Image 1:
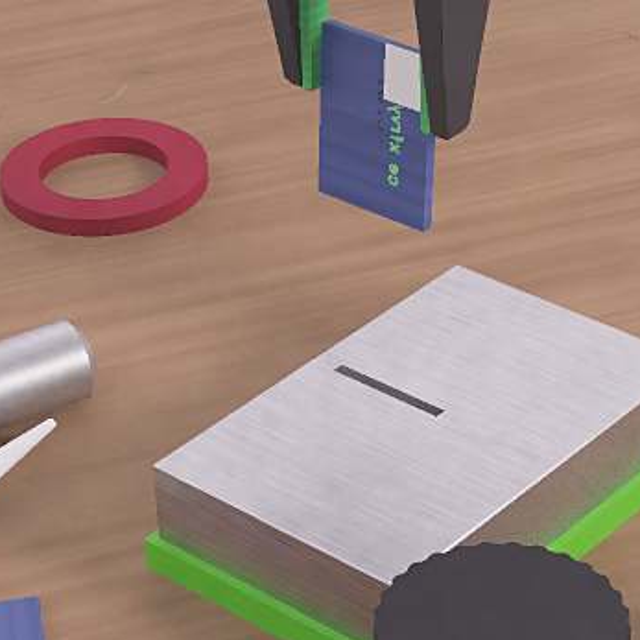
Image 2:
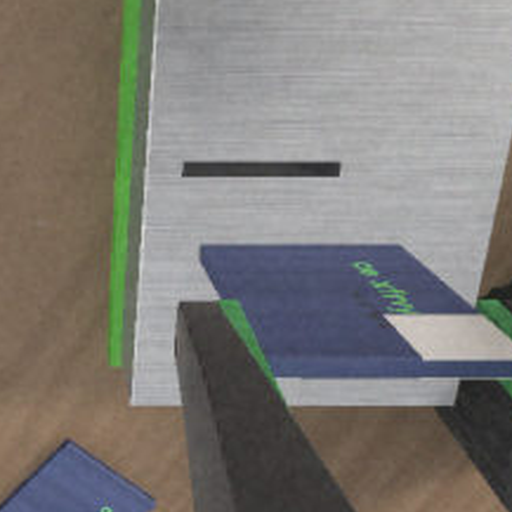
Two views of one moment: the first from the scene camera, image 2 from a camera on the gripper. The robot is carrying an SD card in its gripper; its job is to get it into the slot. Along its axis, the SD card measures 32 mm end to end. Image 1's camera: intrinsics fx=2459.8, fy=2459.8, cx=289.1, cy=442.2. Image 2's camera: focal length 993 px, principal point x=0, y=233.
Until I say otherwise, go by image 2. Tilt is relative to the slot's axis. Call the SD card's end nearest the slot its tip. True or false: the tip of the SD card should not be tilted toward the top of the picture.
False

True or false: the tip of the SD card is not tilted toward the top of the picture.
True

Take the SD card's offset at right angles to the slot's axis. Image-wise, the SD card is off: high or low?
High

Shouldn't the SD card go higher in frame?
No

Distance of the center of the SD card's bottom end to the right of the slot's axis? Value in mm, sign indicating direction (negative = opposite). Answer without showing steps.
-4.2

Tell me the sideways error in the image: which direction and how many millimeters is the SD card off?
Left, 4.2 mm
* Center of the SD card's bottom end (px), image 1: x=373, y=210
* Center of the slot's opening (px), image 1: x=388, y=390
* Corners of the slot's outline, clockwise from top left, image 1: x=333, y=370, x=341, y=364, x=445, y=410, x=436, y=416
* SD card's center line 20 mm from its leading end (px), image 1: x=377, y=104
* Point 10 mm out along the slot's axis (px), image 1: x=387, y=344
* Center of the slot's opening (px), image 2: x=261, y=169
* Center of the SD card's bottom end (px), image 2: x=298, y=251
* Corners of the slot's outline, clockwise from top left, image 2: x=183, y=162, x=341, y=162, x=339, y=177, x=181, y=177
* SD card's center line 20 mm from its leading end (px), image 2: x=353, y=316
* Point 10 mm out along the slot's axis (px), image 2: x=278, y=192
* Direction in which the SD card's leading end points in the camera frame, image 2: [0.00, -0.31, 0.95]
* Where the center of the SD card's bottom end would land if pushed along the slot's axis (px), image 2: x=235, y=157
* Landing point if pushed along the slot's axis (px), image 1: x=377, y=377

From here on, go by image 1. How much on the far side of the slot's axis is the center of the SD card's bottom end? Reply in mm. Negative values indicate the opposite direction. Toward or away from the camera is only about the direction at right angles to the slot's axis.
4.3

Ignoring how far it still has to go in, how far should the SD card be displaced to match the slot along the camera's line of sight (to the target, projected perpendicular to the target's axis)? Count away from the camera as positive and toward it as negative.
-4.3 mm

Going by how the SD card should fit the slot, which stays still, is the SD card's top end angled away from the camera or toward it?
The top end is angled 4.0 degrees away from the camera.

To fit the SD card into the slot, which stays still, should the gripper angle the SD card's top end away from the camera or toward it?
Angle the top end 4.0 degrees toward the camera.
